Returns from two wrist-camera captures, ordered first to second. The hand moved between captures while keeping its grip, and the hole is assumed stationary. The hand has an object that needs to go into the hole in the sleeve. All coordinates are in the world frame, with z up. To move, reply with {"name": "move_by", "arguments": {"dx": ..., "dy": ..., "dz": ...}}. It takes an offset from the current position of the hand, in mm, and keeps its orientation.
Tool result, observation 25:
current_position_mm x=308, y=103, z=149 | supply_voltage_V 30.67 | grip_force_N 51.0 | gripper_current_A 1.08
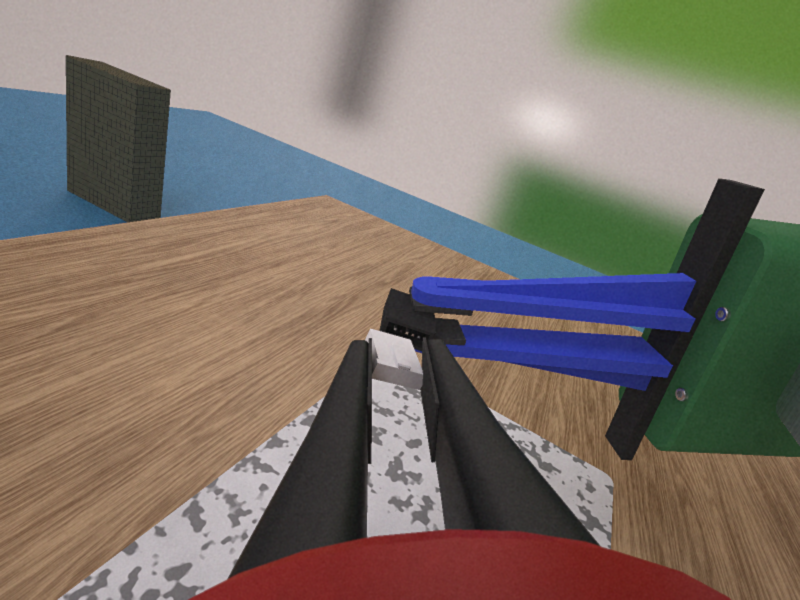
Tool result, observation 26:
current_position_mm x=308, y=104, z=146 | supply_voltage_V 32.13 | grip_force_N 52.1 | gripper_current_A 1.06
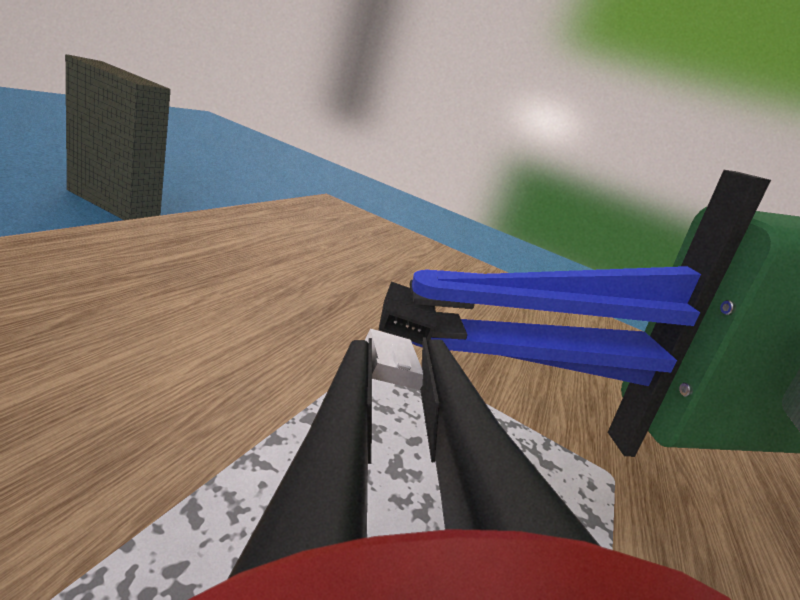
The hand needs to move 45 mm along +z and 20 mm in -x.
{"name": "move_by", "arguments": {"dx": -20, "dy": 0, "dz": 45}}
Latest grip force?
52.1 N
